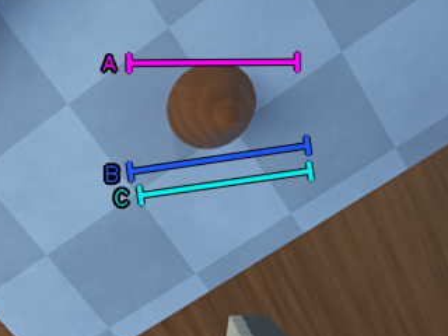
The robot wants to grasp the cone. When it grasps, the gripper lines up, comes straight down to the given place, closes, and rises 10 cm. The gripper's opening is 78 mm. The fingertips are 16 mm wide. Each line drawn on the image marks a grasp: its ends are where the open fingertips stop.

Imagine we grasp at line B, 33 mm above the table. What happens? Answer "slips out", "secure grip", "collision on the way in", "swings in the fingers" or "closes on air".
closes on air
